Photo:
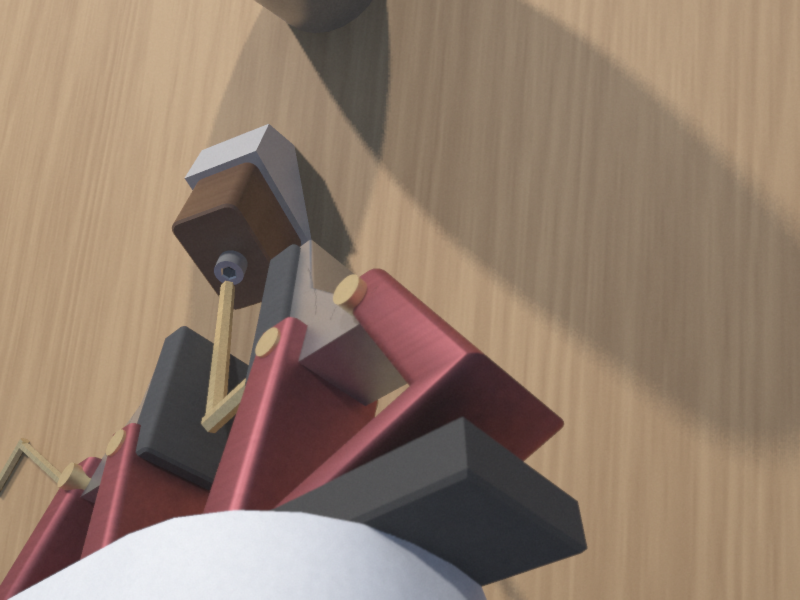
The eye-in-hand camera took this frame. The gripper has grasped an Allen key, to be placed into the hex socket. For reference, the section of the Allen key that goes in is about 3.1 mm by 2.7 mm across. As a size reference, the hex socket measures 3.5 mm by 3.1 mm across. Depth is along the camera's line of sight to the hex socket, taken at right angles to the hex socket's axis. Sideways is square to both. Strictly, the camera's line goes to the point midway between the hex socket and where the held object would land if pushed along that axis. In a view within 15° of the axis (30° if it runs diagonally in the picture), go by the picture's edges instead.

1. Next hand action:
Tilt the Allen key's rear end 6.8 degrees to the left and 16.2 degrees away from the viewer, pivoting on its tip. Turn it 18.4 degrees clockwise, as seen from its rear end. Move the Allen key 1.0 mm to the left and 10.9 mm away from the viewer. Then push it straight in.
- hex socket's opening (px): [228, 273]
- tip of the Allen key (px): [228, 286]
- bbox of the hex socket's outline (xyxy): [222, 267, 234, 278]
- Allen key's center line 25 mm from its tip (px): [222, 342]
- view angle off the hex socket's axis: 39.4 degrees
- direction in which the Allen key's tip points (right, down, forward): [-0.18, -0.44, 0.88]
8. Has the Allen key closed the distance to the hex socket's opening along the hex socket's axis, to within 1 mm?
no
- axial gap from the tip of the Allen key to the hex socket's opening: 17.6 mm
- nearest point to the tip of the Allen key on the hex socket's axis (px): [209, 317]
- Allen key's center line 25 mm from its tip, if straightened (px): [195, 364]
